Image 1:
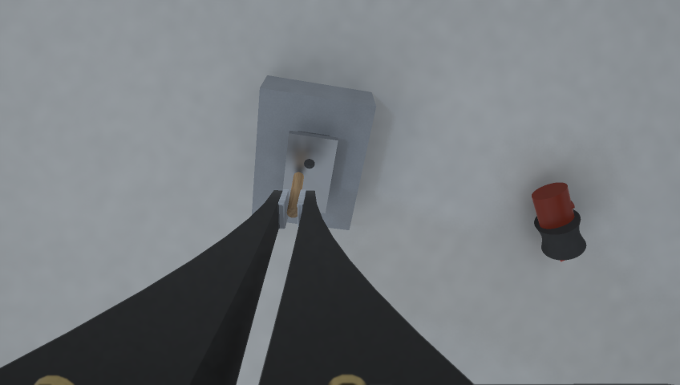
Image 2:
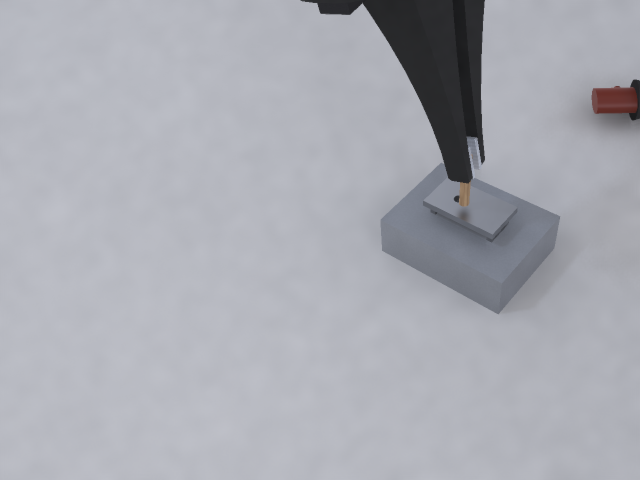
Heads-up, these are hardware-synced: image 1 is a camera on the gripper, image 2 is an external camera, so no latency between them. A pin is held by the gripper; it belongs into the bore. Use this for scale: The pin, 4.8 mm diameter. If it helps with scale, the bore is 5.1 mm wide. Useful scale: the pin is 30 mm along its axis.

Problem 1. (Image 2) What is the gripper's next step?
Shift the pin 2.6 mm left and 6.4 mm to the far side. Then push it straight in.
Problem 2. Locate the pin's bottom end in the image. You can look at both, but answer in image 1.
(298, 176)
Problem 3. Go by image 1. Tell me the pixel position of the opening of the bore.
(309, 163)
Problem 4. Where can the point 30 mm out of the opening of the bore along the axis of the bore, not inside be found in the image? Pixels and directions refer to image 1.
(305, 196)
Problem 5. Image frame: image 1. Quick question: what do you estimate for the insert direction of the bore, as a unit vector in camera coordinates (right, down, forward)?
[-0.02, -0.50, 0.87]
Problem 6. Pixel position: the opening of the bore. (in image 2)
(458, 199)
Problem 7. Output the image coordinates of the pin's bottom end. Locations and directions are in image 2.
(464, 203)
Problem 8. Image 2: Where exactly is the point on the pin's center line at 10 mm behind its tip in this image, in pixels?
(465, 187)
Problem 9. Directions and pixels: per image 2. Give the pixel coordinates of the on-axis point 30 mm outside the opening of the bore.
(461, 152)
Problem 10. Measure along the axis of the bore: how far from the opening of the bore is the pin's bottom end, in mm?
3.6 mm
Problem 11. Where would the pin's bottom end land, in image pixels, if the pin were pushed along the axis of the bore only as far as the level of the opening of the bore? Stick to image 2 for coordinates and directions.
(463, 208)
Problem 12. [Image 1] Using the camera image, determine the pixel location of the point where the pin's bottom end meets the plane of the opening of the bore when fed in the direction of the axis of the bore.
(299, 173)
